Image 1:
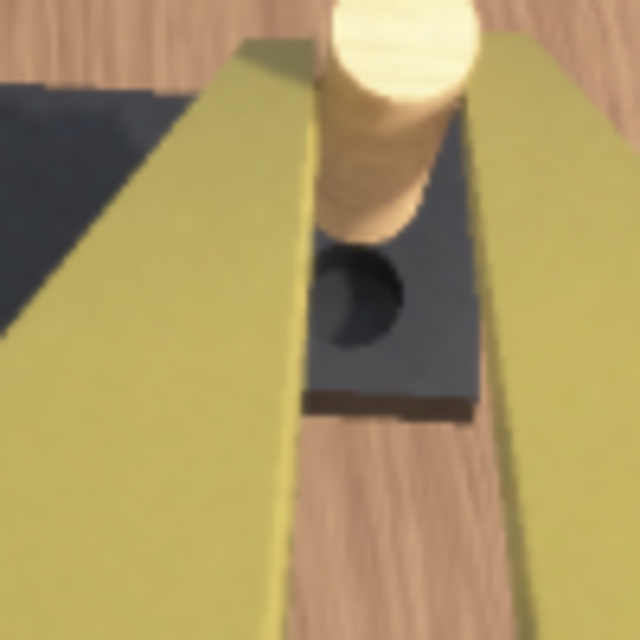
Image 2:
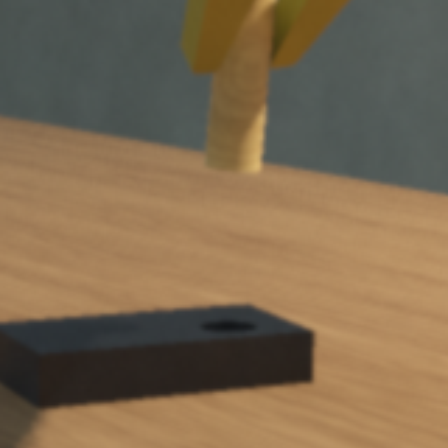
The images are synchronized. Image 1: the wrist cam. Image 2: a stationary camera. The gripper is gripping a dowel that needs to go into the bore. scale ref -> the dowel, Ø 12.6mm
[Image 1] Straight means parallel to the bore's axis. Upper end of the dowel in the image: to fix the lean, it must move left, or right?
left

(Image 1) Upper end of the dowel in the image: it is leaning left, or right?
right

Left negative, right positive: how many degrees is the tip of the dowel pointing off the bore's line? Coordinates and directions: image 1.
-3.6°

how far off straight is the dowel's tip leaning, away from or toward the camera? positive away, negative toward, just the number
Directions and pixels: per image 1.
+2.7°

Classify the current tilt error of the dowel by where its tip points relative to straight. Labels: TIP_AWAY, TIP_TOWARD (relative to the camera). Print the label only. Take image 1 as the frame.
TIP_AWAY
